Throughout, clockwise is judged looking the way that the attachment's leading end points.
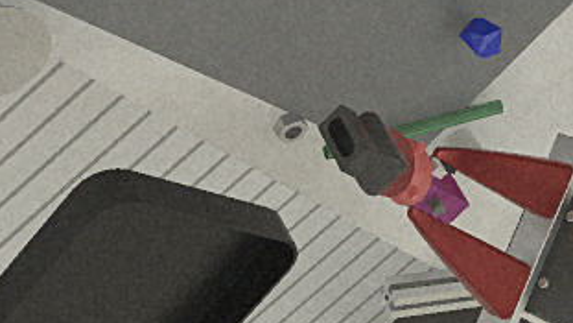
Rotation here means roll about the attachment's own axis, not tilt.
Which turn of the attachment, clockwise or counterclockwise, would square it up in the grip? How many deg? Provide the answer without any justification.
31° clockwise
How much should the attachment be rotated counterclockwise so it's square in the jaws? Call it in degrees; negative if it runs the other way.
-31
